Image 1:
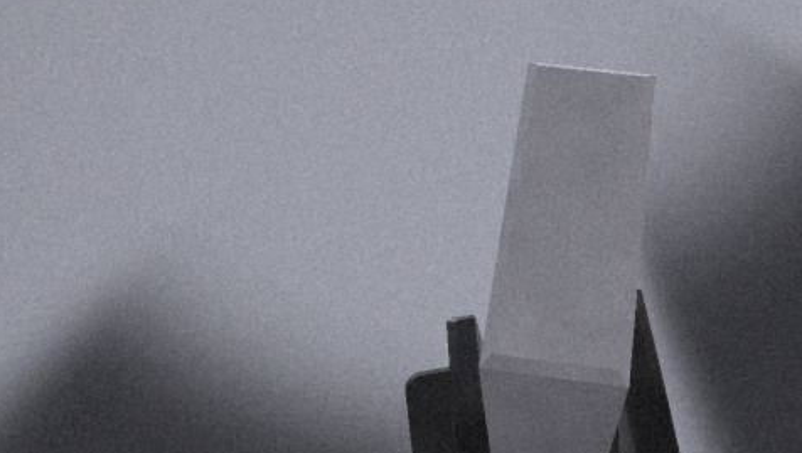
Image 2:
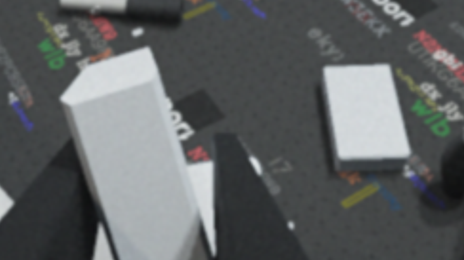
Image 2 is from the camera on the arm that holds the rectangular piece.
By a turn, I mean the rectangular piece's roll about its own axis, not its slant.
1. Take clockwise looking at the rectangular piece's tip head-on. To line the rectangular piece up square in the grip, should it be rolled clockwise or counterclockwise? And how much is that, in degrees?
15 deg counterclockwise
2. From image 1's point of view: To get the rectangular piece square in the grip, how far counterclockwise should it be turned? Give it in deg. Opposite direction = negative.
15
